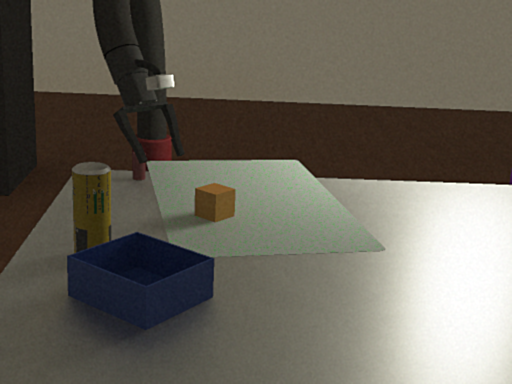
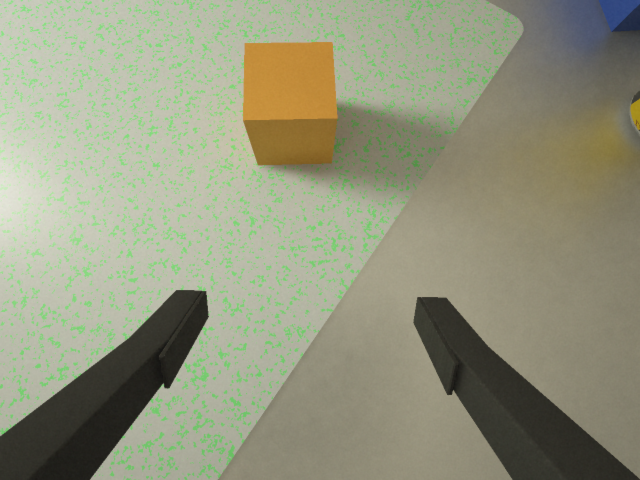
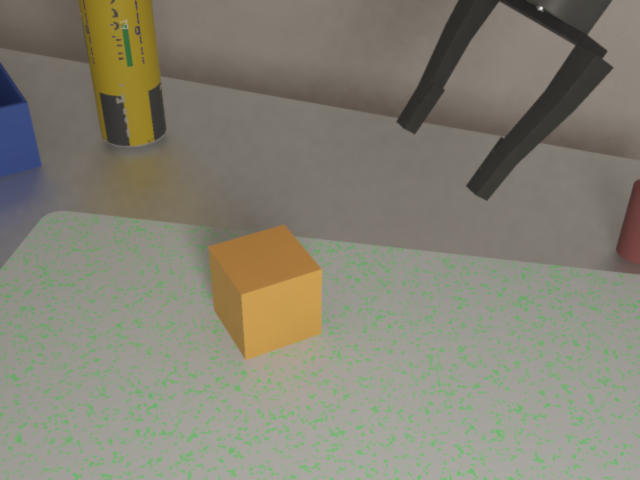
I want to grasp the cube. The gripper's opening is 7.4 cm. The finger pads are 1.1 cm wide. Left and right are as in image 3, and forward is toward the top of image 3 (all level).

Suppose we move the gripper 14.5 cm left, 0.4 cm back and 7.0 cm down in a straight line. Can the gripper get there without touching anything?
No.
